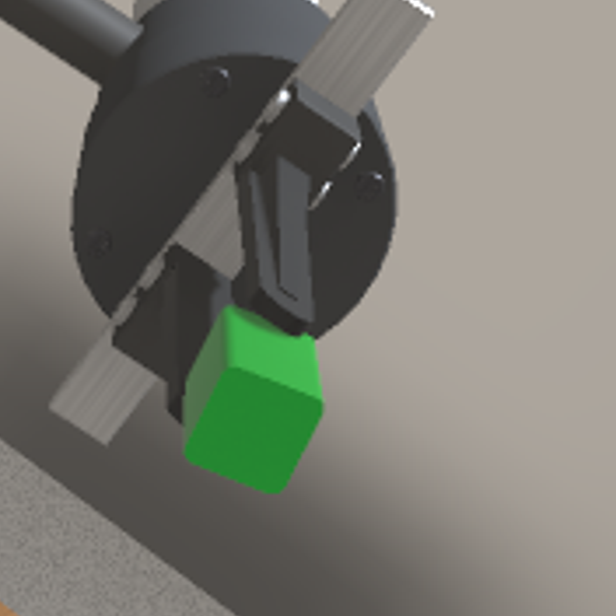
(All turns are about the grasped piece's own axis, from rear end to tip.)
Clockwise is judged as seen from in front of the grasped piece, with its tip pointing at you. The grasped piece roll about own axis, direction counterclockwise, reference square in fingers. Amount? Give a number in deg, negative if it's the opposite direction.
12
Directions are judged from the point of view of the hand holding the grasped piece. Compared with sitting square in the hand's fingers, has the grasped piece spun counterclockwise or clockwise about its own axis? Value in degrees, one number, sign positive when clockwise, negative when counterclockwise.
12
